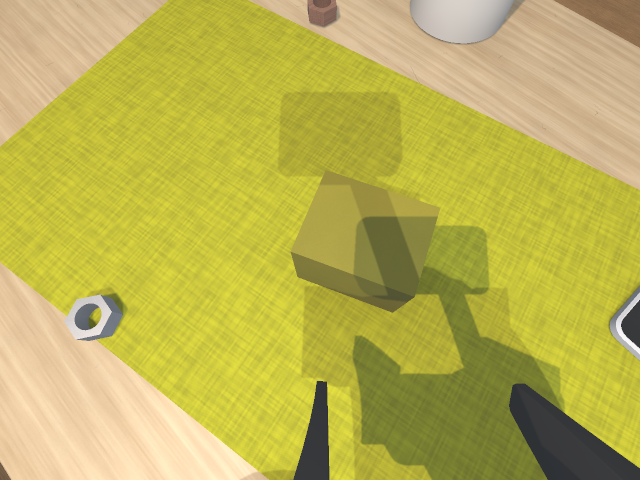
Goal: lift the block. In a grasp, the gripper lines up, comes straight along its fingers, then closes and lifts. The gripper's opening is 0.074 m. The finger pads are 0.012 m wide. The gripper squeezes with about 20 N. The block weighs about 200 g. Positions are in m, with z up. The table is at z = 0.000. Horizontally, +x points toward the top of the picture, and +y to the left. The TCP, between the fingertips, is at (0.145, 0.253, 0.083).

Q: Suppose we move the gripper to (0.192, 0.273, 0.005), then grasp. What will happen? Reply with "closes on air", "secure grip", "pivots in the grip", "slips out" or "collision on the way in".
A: slips out

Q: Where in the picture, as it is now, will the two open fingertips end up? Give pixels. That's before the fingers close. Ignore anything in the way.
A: (294, 306) and (405, 307)
